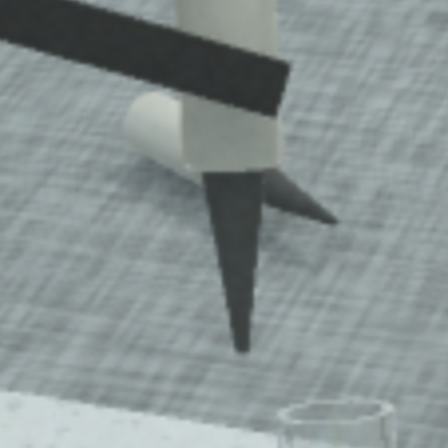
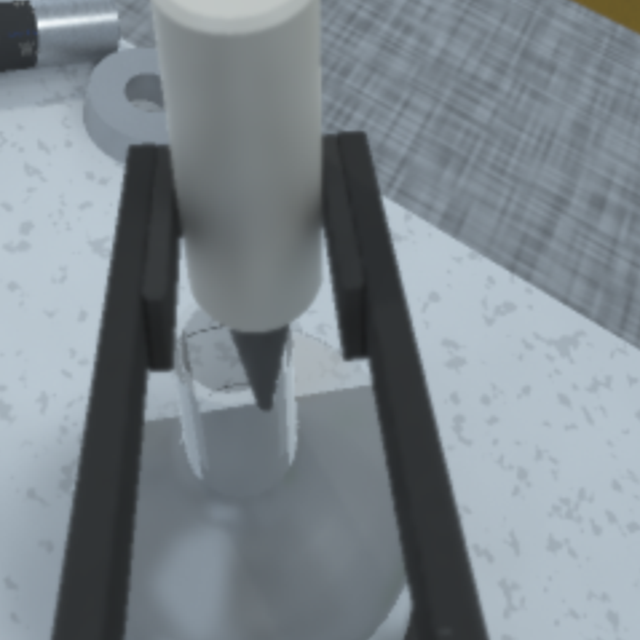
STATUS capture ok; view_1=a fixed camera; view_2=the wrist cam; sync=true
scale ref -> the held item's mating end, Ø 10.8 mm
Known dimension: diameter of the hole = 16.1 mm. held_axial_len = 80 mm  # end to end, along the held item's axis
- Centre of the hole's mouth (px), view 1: [335, 411]
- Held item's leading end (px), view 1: [242, 352]
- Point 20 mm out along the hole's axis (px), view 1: [326, 290]
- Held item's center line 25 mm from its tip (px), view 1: [234, 198]
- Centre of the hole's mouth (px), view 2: [230, 343]
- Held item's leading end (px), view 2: [265, 404]
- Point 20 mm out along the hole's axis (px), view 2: [223, 270]
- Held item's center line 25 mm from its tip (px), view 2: [257, 299]
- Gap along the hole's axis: 13 mm
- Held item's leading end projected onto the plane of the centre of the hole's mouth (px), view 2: [268, 446]
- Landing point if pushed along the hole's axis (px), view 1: [247, 429]

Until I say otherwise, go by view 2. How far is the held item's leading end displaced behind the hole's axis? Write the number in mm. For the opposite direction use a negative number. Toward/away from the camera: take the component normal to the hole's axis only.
-17

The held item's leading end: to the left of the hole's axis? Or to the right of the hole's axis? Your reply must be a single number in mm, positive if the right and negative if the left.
4

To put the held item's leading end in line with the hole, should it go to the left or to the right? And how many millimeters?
4 mm left

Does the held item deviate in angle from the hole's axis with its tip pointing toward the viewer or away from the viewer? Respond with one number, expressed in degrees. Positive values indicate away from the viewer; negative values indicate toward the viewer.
-1

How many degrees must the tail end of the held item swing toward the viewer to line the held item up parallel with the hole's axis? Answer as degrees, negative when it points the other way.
1

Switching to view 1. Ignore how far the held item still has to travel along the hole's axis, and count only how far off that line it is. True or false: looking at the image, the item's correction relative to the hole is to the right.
True

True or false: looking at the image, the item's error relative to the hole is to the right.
False
